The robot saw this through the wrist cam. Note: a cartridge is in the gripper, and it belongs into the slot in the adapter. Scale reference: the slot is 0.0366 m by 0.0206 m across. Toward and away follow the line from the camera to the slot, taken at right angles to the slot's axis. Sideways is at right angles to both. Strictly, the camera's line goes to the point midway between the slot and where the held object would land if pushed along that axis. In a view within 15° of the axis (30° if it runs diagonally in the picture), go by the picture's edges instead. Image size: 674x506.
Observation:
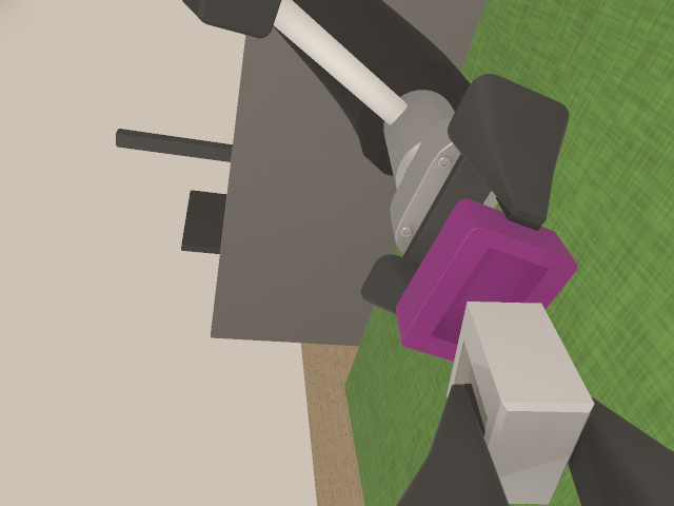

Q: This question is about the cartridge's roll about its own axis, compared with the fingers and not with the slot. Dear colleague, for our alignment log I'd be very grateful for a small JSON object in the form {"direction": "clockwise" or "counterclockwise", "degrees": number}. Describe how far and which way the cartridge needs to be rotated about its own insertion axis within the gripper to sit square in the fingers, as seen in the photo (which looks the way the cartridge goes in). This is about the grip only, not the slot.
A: {"direction": "counterclockwise", "degrees": 2}
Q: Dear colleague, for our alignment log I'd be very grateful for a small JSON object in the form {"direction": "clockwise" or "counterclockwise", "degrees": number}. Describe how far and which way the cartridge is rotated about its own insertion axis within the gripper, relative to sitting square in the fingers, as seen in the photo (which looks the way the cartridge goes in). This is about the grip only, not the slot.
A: {"direction": "clockwise", "degrees": 2}
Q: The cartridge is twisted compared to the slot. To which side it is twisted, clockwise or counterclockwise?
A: Counterclockwise
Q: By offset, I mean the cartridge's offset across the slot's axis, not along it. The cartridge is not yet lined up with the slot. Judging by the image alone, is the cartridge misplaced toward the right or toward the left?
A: Toward the left
